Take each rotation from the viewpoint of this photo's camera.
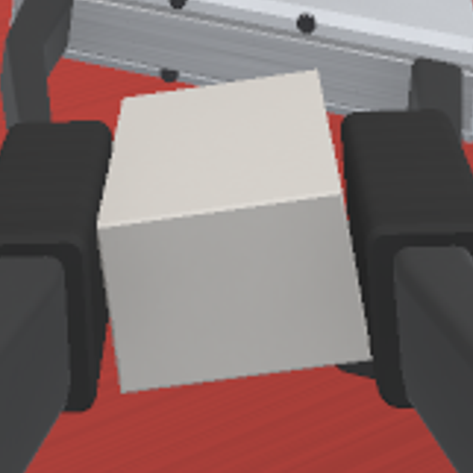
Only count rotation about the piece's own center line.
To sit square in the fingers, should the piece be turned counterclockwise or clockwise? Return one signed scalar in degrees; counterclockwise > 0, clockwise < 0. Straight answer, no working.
-6
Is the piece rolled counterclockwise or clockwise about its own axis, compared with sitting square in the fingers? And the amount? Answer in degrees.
6° counterclockwise
